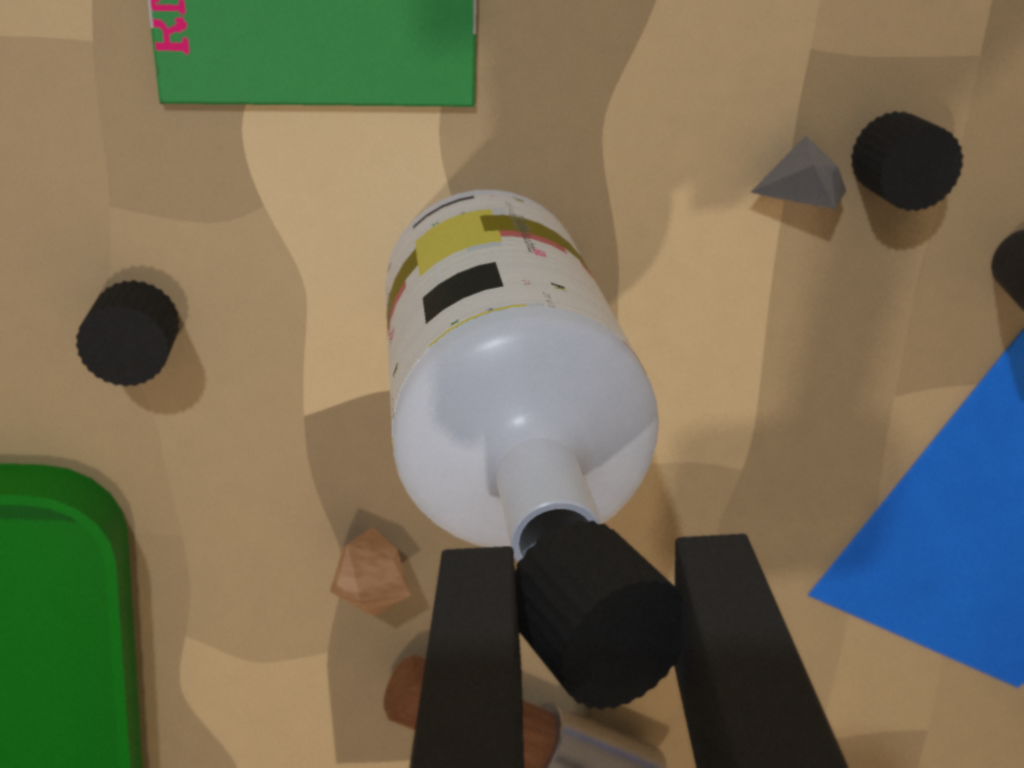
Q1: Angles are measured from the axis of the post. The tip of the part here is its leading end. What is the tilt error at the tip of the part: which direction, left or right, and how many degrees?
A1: Left, 19.0°
